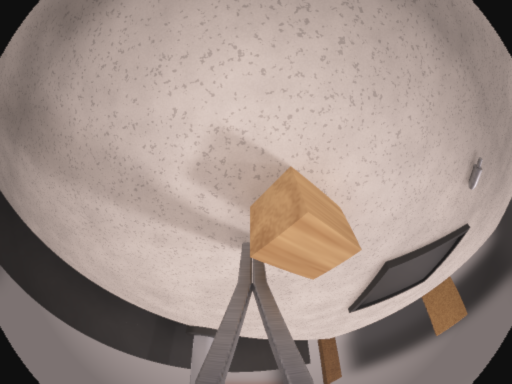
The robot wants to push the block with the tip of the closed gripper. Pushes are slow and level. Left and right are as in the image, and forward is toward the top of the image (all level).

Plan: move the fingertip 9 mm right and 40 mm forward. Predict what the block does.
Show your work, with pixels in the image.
The push goes from (252, 249) to (268, 204).
In the image, it goes mostly up.
The center of mass is at (304, 228). Projected to the push's height, it's at (299, 212).
The push's line passes left of the center of mass.
Pushing up, left of the center of mass, turns it clockwise.
Answer: It slides, and turns clockwise by about 40° (seen from above).

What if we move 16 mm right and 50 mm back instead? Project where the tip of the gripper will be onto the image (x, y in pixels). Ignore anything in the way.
(270, 280)

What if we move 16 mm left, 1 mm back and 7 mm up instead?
(228, 258)

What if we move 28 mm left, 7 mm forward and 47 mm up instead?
(198, 310)

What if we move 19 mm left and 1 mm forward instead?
(224, 248)
